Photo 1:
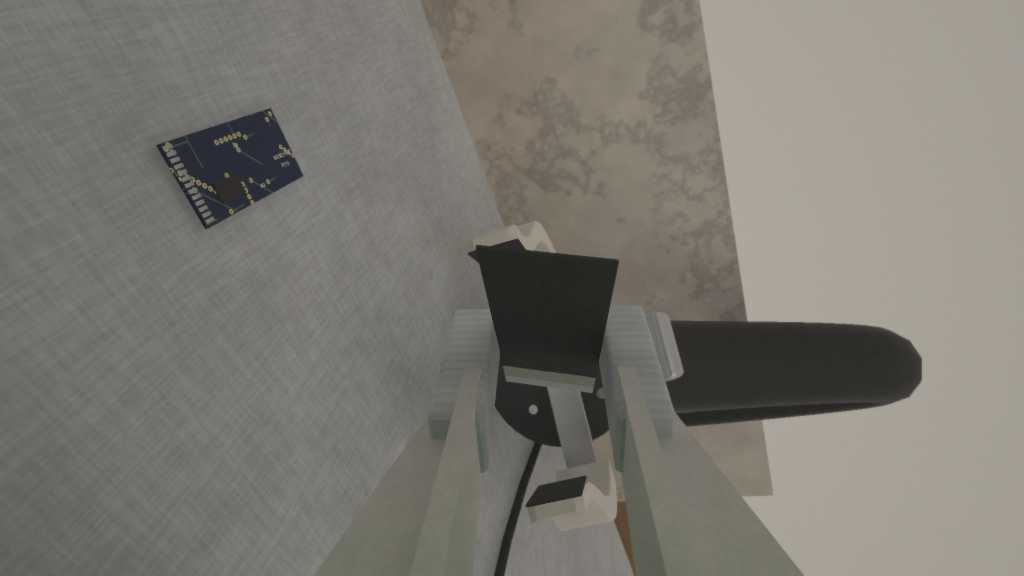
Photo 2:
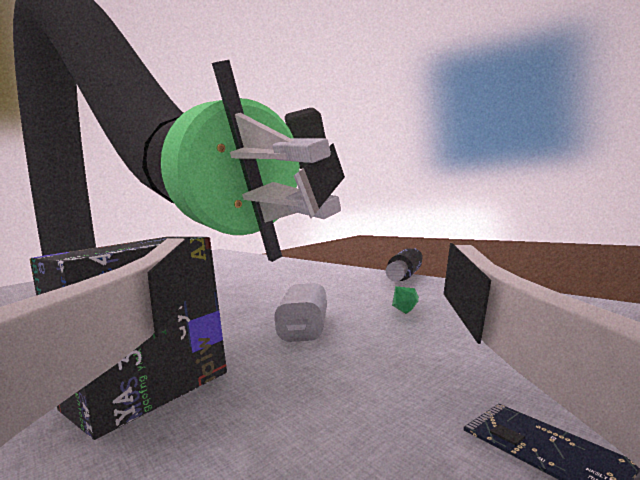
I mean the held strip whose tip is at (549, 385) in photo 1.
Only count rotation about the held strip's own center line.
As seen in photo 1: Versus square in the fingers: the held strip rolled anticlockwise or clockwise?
Clockwise
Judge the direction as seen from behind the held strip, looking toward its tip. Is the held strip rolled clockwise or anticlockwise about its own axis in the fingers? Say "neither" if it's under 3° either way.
Clockwise
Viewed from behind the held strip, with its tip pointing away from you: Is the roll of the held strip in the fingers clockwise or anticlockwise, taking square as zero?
Clockwise
